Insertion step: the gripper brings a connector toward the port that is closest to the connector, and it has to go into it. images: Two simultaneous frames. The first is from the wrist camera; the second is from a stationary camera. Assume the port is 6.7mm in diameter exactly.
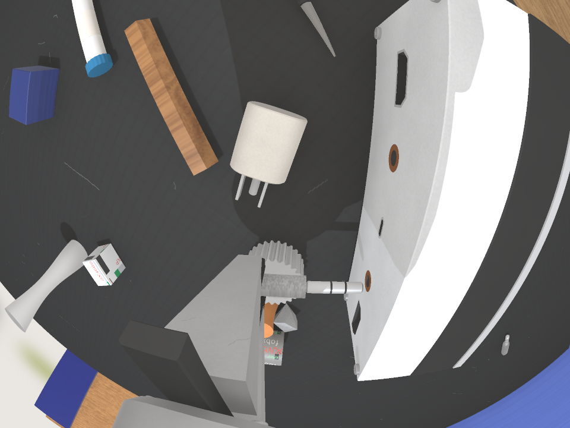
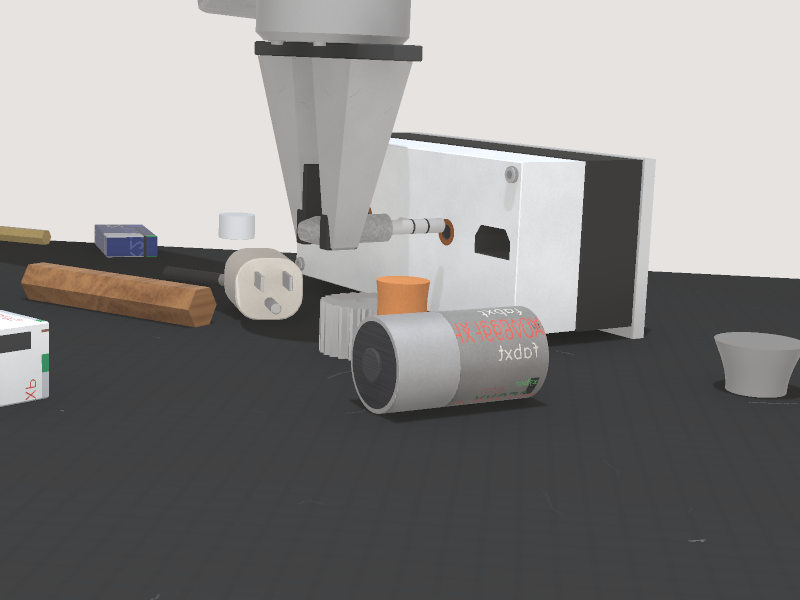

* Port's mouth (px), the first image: (367, 281)
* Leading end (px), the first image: (362, 287)
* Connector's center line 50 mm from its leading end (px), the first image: (266, 285)
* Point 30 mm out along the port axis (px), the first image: (312, 280)
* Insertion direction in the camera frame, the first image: [1.00, 0.04, -0.05]
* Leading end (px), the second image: (442, 225)
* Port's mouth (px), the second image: (446, 232)
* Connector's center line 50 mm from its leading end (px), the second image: (345, 229)
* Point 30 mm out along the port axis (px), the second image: (389, 234)
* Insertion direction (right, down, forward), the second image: [0.83, -0.06, 0.56]
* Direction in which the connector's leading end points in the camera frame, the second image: [0.83, -0.06, 0.56]
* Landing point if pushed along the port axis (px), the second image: (448, 225)
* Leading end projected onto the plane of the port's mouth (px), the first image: (368, 287)

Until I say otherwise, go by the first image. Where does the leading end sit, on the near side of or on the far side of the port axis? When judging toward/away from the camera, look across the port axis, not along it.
Near side

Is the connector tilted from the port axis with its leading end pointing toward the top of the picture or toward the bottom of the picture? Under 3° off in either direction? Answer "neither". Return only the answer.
neither
